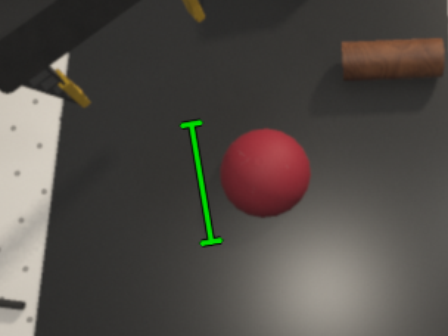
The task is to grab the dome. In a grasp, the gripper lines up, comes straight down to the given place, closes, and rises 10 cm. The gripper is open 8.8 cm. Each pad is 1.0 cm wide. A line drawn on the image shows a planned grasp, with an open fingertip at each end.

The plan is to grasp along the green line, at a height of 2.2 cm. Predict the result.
The fingers miss it, and close on air.
